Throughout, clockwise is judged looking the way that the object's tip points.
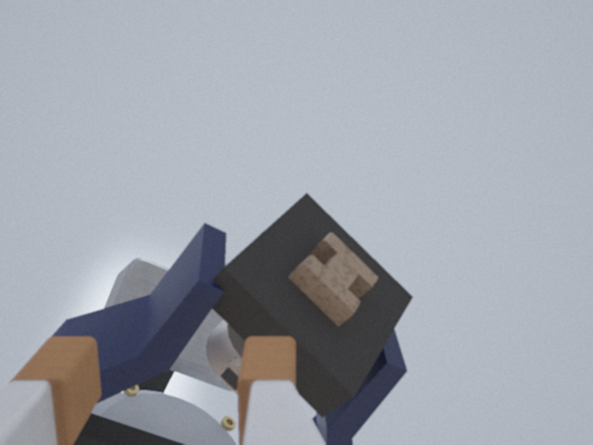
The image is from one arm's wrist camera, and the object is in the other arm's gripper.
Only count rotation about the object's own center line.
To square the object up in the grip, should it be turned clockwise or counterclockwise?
clockwise
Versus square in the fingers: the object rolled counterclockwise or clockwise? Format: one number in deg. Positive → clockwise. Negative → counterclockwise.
-27
